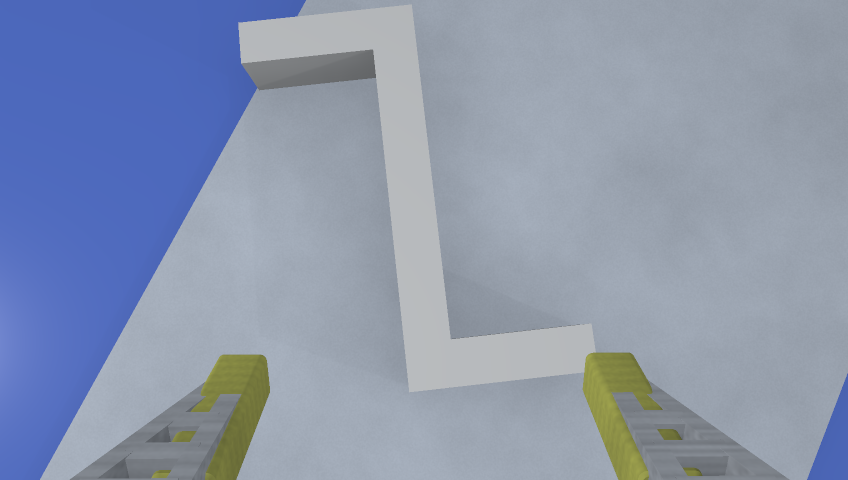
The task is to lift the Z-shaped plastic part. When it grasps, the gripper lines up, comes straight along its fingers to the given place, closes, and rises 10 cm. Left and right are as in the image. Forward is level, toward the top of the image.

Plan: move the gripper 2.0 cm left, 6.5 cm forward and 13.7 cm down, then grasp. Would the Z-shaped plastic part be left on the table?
No
